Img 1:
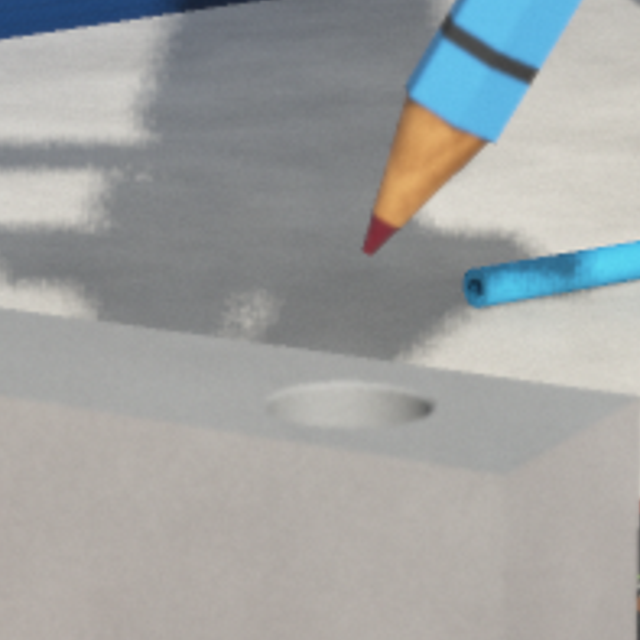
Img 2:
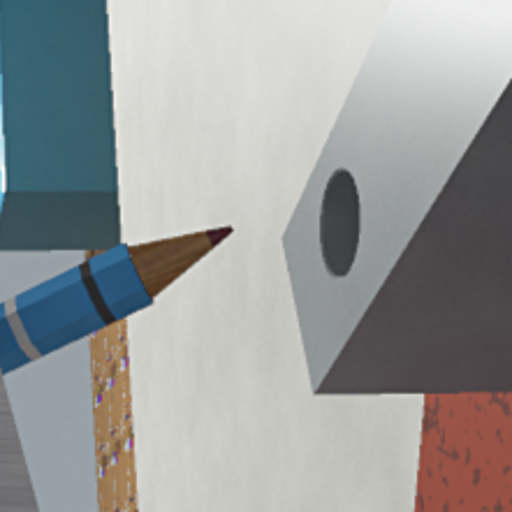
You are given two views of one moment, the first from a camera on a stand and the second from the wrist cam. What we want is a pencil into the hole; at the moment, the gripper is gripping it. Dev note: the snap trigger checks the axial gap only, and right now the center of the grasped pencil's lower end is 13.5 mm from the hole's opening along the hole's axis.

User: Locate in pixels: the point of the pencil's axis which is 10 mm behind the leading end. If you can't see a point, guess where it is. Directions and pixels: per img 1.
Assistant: x=428, y=149
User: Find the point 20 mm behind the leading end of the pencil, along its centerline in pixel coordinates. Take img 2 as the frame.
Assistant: x=95, y=294
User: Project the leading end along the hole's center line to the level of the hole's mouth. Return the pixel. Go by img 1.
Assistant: x=365, y=410
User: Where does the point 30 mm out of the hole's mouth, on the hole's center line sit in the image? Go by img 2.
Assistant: x=112, y=225
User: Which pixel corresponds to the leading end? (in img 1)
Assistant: x=366, y=252
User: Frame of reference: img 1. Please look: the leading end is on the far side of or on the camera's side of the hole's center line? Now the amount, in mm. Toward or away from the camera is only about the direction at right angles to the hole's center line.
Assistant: Camera's side, 2 mm
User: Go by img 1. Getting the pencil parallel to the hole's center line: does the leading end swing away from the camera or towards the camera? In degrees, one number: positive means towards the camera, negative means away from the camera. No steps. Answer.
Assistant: 1
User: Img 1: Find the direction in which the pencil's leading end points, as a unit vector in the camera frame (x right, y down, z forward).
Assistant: [-0.48, 0.84, 0.27]
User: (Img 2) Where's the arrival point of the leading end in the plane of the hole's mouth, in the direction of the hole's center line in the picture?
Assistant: x=332, y=227
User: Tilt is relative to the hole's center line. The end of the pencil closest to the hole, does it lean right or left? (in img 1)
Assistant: It leans left.
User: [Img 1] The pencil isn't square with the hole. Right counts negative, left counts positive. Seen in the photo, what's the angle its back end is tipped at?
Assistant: -30°
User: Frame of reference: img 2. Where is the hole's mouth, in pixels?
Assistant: x=339, y=224
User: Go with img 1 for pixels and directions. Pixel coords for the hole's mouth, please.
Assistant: x=348, y=404
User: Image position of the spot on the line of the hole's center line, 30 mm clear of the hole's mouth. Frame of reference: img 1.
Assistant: x=350, y=51
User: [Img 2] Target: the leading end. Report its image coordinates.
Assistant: x=232, y=228
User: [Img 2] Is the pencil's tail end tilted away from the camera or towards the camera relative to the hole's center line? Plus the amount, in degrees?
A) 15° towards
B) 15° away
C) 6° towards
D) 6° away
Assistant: B
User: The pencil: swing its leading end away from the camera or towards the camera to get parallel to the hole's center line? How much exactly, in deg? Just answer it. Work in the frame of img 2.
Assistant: Away, 15°
